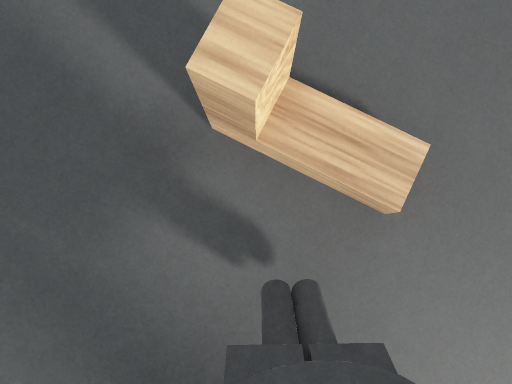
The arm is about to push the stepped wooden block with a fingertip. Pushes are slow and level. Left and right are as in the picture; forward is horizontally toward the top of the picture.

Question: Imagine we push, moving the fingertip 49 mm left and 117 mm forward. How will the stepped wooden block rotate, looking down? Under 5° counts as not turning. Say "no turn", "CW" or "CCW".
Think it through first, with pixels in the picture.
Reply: The push goes from (290, 290) to (187, 41).
In the picture, it goes mostly up.
The center of mass is at (290, 113). Projected to the push's height, it's at (288, 120).
The push's line passes left of the center of mass.
Pushing up, left of the center of mass, turns it clockwise.
Answer: CW
